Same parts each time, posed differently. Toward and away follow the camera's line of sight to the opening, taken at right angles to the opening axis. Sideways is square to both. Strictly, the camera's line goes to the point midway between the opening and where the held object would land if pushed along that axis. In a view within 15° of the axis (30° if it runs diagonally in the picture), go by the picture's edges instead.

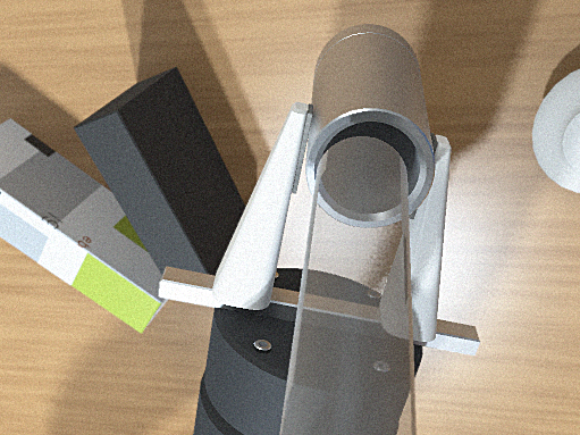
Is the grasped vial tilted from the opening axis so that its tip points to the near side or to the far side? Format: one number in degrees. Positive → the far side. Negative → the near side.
-0.3
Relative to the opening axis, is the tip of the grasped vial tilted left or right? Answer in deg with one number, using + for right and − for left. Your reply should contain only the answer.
2.1
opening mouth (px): [370, 172]
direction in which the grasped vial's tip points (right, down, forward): [0.05, -0.72, 0.69]

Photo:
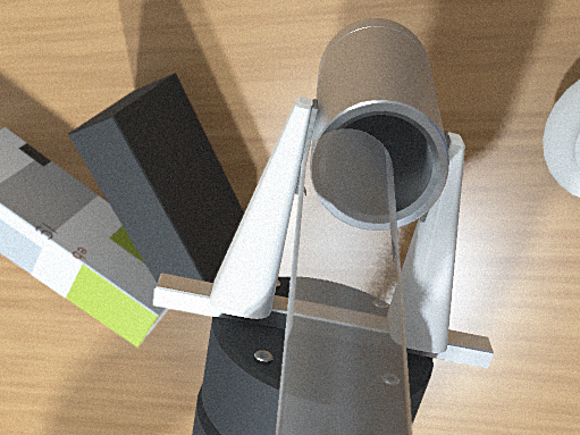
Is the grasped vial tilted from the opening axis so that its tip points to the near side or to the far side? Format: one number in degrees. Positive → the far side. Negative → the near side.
-3.1
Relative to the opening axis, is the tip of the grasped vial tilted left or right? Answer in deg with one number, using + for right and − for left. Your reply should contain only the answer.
0.1
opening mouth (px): [379, 170]
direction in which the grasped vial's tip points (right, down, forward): [0.01, -0.74, 0.67]

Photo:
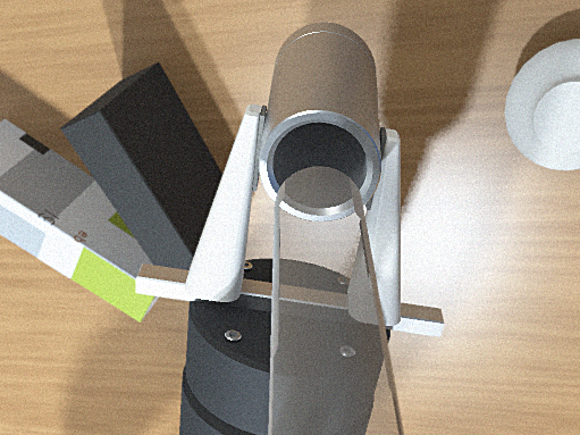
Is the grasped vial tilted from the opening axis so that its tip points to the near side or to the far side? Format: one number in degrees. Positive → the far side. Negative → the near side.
6.9
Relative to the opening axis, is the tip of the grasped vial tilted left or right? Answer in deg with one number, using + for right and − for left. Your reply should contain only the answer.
-3.5
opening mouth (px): [319, 170]
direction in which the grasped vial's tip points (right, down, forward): [-0.06, -0.66, 0.75]

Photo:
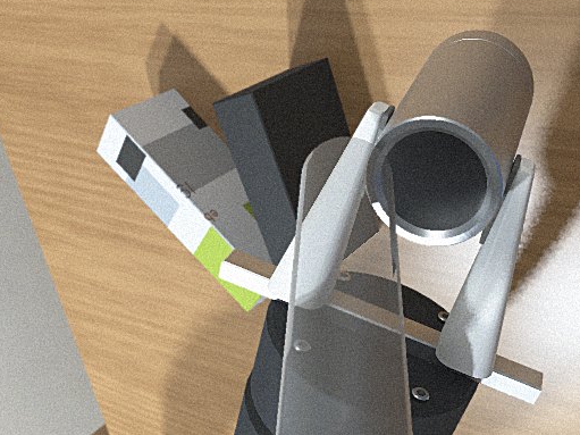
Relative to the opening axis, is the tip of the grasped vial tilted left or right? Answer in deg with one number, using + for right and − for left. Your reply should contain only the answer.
-16.2
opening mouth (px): [431, 186]
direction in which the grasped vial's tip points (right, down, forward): [0.01, -0.72, 0.69]

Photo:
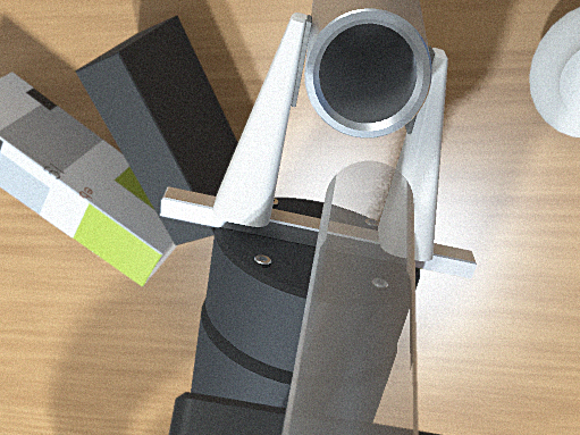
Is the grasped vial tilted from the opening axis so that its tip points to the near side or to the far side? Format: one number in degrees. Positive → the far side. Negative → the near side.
4.1
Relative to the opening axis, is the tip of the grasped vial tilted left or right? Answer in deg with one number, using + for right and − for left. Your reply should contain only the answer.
3.0
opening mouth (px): [368, 78]
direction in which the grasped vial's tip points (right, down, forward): [0.07, -0.67, 0.74]
